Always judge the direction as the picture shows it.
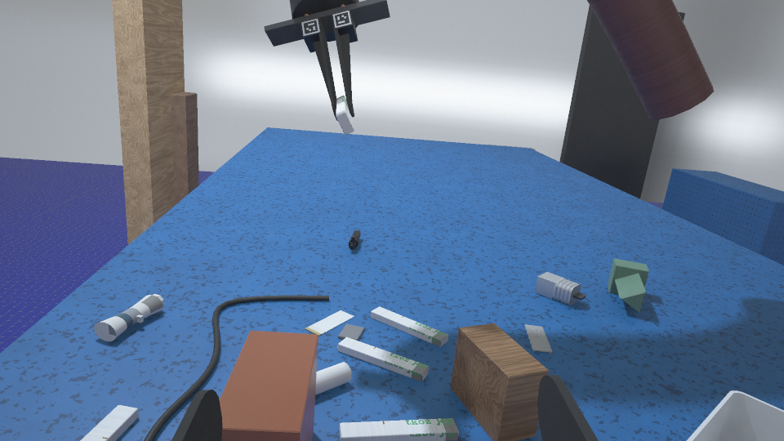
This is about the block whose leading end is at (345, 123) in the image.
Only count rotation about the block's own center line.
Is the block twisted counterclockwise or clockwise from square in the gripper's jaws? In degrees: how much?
counterclockwise, 11°
